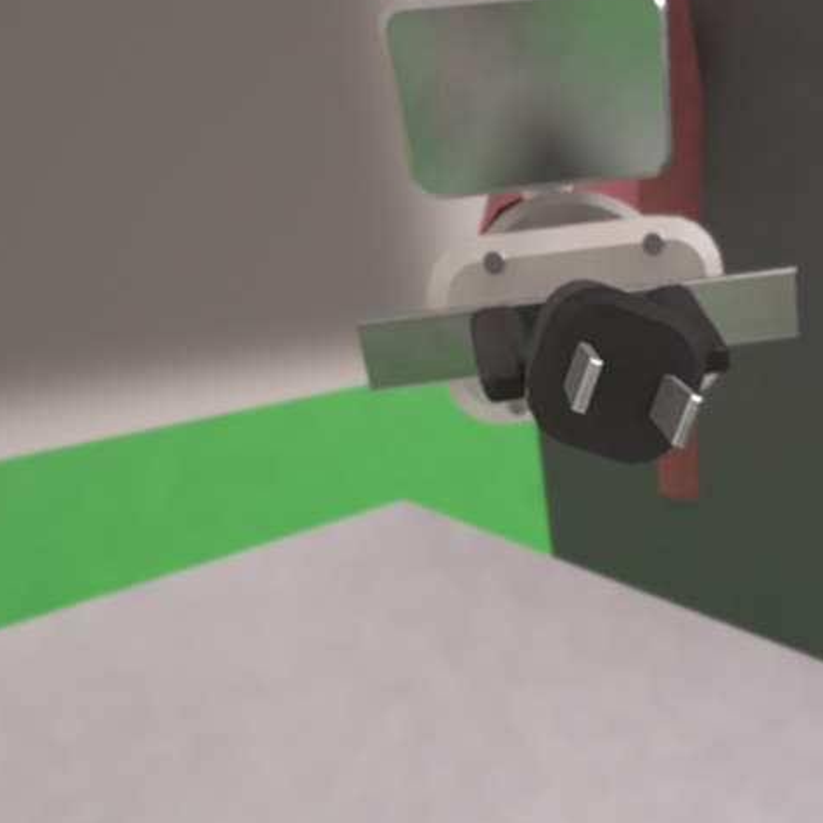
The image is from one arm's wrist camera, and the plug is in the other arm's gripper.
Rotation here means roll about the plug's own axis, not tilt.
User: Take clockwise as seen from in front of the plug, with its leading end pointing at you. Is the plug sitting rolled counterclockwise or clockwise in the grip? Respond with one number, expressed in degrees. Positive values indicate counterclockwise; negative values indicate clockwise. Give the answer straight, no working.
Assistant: -27
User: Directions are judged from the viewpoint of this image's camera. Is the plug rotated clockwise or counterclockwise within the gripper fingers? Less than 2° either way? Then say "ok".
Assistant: Clockwise
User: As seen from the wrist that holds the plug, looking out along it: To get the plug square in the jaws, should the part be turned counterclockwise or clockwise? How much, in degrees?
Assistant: 27° clockwise
